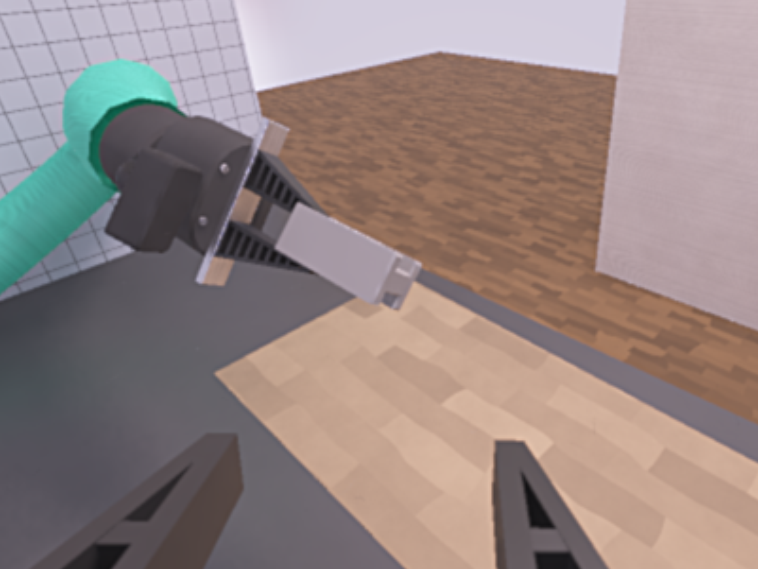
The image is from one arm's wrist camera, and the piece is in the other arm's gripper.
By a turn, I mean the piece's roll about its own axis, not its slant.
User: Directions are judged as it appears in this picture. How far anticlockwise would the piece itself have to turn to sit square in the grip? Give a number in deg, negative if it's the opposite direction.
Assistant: 5.2
